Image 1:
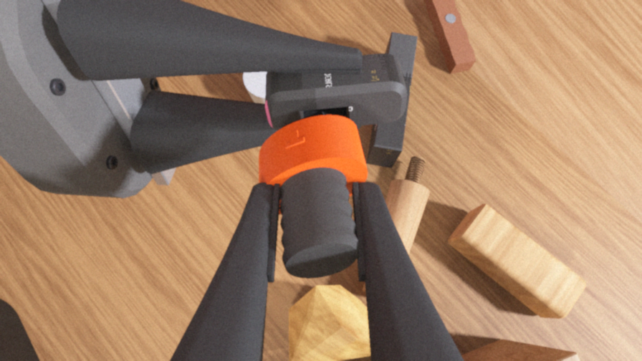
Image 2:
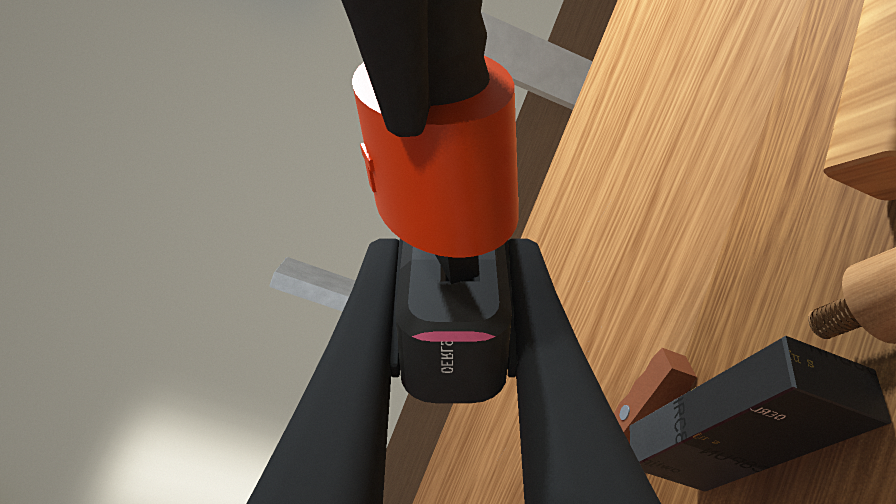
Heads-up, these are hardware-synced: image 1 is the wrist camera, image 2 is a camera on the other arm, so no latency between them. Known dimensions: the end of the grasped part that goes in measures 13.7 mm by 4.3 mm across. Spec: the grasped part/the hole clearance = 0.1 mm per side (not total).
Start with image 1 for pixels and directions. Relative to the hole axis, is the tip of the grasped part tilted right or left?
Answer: Left
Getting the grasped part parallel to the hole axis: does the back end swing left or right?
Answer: Left
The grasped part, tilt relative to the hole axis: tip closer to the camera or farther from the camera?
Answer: Farther
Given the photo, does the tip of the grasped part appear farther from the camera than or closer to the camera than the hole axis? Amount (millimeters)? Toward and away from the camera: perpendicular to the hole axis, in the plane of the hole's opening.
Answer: Closer, 1 mm
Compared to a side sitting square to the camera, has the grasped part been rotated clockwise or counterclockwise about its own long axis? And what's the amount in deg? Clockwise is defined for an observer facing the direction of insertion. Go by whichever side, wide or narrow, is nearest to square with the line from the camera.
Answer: Counterclockwise, 20°
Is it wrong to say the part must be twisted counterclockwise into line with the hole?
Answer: Yes
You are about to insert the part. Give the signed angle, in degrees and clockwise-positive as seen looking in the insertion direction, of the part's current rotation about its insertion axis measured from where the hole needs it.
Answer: -19°
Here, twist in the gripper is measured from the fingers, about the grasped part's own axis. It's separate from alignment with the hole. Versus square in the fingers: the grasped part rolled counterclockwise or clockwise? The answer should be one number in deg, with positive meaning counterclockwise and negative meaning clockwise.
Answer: 24
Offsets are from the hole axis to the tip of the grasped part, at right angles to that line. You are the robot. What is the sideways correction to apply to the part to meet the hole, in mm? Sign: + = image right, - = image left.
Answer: +7 mm
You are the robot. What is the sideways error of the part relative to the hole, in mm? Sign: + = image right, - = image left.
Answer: -7 mm
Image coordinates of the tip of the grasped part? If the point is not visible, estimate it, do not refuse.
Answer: [304, 123]
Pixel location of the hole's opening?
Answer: [325, 115]
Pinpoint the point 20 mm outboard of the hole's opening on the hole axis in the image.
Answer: [329, 163]
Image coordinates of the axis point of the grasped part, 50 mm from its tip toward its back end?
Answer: [321, 259]
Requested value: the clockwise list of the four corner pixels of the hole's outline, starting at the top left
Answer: [302, 112], [346, 108], [347, 119], [304, 123]
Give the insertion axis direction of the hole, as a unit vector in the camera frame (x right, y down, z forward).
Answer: [-0.06, -0.79, 0.60]
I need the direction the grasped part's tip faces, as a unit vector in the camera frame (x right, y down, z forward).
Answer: [-0.11, -0.73, 0.67]
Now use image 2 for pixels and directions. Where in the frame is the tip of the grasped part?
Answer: [450, 256]
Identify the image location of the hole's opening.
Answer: [459, 250]
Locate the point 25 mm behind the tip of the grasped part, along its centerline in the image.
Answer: [431, 97]
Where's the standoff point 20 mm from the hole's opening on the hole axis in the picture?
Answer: [460, 140]
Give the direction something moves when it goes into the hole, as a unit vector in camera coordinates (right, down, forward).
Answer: [0.00, 0.78, 0.63]
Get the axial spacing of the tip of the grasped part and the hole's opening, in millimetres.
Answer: 4 mm
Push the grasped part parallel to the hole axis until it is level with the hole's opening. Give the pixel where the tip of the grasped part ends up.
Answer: [450, 276]
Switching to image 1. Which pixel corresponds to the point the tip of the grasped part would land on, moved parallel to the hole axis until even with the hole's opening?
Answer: [304, 114]
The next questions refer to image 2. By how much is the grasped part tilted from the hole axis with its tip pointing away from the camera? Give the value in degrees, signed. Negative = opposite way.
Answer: -3
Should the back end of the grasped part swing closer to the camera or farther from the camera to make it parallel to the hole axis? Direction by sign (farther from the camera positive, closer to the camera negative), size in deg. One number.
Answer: -3
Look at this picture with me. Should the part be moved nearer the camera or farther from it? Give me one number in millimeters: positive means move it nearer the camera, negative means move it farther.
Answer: -6 mm
